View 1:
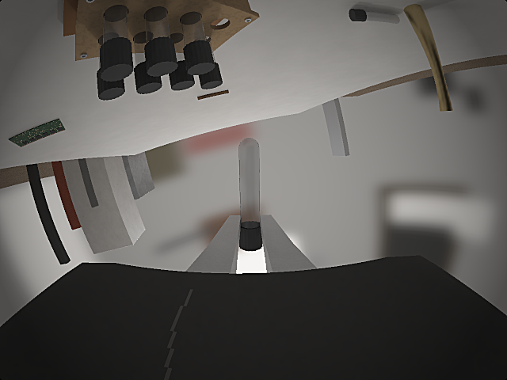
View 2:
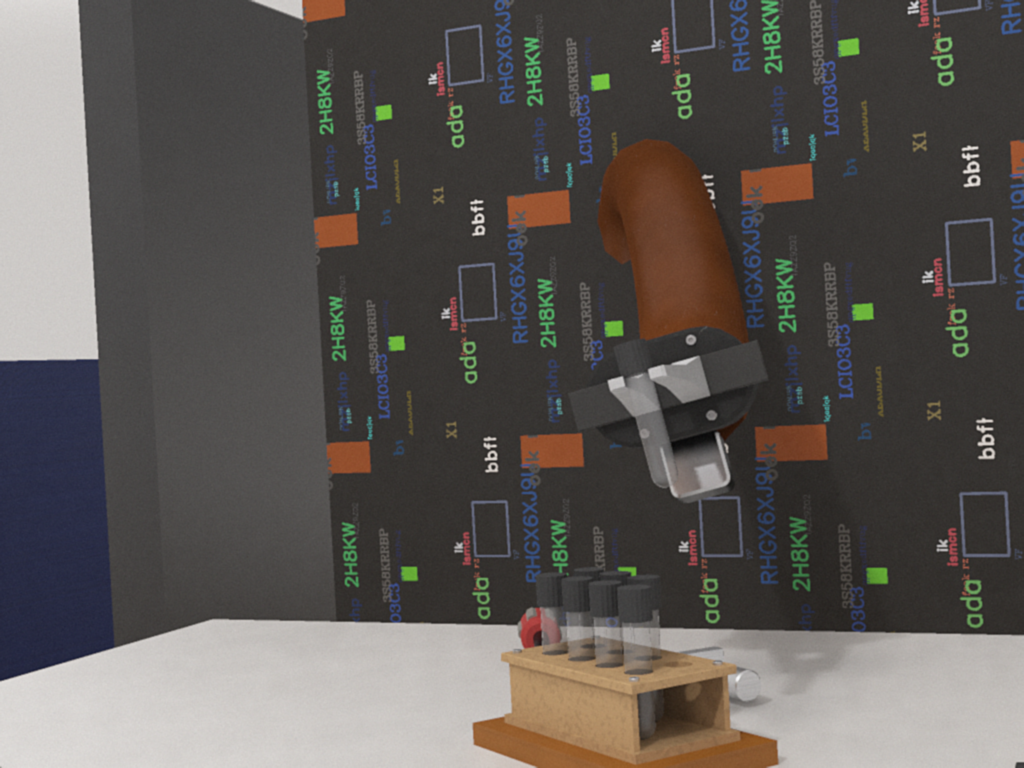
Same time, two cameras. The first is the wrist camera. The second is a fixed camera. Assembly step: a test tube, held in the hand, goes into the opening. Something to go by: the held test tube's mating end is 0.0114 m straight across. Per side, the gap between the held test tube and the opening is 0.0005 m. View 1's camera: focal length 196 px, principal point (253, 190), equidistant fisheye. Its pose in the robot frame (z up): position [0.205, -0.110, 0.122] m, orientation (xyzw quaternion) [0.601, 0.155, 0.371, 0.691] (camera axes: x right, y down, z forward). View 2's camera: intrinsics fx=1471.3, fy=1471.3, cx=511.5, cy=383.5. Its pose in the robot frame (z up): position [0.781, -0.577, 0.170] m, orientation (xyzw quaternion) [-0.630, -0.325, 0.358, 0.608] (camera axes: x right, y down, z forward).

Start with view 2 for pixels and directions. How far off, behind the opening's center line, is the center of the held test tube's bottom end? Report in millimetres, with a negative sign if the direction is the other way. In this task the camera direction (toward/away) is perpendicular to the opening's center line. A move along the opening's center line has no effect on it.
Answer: 0.0
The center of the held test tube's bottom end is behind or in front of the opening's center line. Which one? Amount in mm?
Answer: 0.0 mm
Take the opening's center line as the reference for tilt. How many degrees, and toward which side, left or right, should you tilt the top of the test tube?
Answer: 12 degrees, right
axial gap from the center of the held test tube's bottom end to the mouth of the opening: 76.2 mm
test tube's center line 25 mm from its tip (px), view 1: (249, 182)
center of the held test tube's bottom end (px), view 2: (668, 486)
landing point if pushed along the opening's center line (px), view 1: (220, 24)
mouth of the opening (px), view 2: (677, 664)
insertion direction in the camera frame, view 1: [-0.23, -0.95, -0.23]
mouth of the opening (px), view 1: (220, 24)
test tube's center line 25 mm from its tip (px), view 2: (652, 430)
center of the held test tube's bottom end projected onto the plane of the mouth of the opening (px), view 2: (677, 664)
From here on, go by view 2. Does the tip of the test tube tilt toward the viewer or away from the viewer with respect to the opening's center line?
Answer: toward
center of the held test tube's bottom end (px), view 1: (248, 137)
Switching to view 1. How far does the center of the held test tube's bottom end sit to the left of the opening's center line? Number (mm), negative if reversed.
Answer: 0.0
